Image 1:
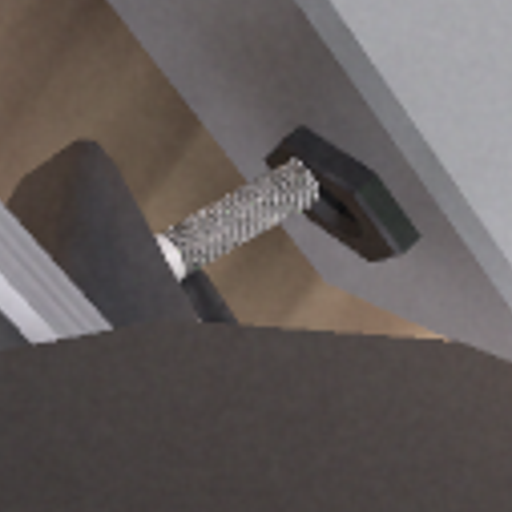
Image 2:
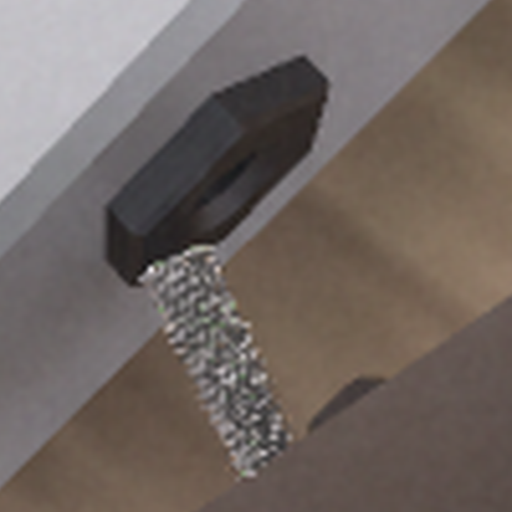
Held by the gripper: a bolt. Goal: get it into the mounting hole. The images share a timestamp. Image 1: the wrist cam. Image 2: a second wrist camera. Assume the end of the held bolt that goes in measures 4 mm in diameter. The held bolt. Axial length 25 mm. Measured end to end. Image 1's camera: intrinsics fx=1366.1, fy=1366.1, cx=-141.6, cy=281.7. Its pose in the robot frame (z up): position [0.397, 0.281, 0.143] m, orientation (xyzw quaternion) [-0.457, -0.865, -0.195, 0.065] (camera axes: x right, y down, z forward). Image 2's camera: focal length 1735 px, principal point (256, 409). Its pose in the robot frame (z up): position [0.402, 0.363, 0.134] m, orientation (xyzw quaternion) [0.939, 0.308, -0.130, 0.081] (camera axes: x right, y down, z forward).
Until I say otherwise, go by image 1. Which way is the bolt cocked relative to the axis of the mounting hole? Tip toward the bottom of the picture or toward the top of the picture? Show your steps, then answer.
Tip at (303, 180)
10 mm back along its center line: (197, 240)
If it were straight, that would be at (214, 270)
The difference has a component of 31.9 px toward the top of the picture
At about 12.95 px/mm, that's 31.9 / 12.95 = 2.5 mm
Its tail end leans asin(2.5 / 10) = 14° that way, so its tip points toward the bottom of the picture
So: Down

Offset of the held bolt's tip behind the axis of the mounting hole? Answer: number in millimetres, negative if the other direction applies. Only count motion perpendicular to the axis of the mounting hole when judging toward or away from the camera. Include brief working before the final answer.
Image 1: tip at (303, 180), mounting hole at (328, 207)
Image 2: tip at (175, 260), mounting hole at (232, 191)
Let g be the gap along the axis, d the offset away from image 1's camera, and s the offset downward in image 1
s ≈ -2.8 mm
In image 1 it looks -0.3 mm out along the axis: 0.96 g + 0.28 d = -0.3
In image 2 it looks -4.3 mm across the axis (right is positive): 0.72 d + 0.7 s = -4.3
Solving: g = 0.6 mm, d = -3.2 mm
So: -3.2

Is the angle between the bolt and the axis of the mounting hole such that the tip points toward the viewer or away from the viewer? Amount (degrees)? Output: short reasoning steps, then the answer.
If it were straight, the bolt would be seen about 74° from end-on
It's seen about 65° from end-on
Its tail end leans 74 - 65 = 9° toward the viewer, so its tip points away from the viewer
So: Away, 9°
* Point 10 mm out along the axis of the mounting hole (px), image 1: (240, 294)
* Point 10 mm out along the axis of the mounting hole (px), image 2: (365, 339)
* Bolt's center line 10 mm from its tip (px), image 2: (259, 442)
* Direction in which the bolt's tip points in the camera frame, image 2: [-0.42, -0.91, 0.06]
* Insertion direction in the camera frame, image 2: [-0.66, -0.74, 0.15]
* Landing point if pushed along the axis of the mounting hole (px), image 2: (166, 250)
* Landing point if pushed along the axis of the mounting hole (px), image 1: (309, 174)

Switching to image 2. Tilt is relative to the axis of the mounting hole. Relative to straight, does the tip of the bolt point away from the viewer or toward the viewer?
toward

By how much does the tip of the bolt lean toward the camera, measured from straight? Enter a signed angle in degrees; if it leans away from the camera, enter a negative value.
4°
